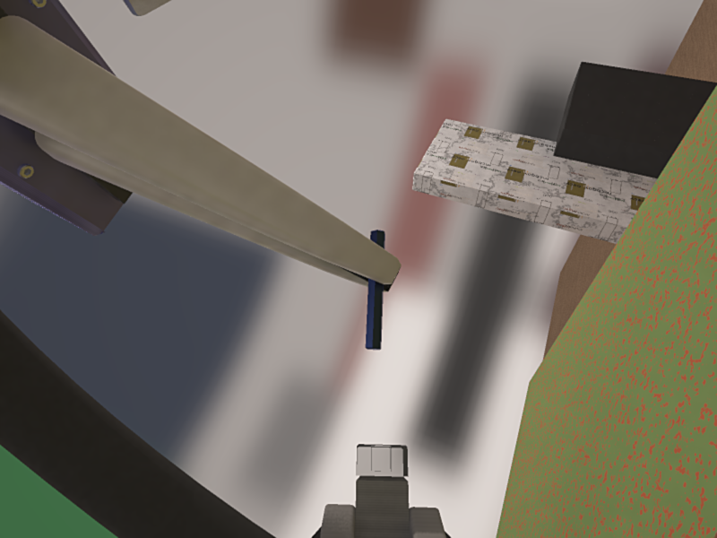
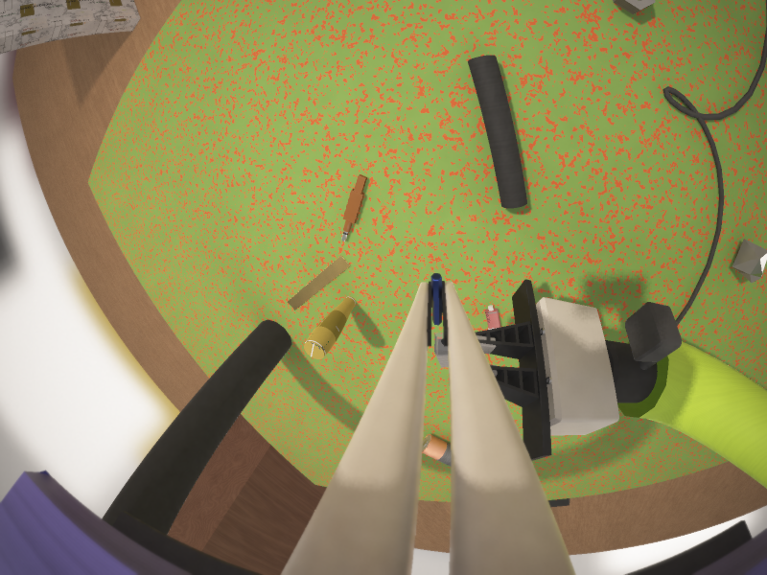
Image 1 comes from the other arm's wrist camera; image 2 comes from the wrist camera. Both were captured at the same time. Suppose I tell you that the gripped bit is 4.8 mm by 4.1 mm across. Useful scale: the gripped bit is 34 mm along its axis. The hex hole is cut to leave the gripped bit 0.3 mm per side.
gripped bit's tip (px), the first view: (373,349)
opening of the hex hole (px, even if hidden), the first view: (381,446)
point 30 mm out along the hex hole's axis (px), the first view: (381,330)
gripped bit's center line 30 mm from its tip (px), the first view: (377,245)
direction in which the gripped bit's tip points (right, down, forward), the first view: [-0.05, 0.96, -0.26]
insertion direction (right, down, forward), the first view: [-0.02, 0.90, -0.43]
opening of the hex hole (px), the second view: (445,340)
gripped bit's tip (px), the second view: (437,321)
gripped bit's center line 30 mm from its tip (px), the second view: (436,282)
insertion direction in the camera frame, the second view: [0.31, 0.60, 0.74]
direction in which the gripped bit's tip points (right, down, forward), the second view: [0.13, 0.63, 0.76]
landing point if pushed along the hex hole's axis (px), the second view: (445,344)
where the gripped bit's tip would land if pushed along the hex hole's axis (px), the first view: (372,445)
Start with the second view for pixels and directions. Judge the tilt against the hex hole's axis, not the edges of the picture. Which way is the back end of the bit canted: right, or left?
It's canted right.
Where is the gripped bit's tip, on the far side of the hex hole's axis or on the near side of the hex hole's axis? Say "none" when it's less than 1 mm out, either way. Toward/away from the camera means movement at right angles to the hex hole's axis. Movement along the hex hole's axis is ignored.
near side
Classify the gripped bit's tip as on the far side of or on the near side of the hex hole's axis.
near side
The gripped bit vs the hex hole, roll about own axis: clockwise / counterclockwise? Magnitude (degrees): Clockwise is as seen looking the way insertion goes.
Unclear from this view: probably between 25 degrees clockwise and 3 degrees counterclockwise. I'd look again from closer, or from another side.
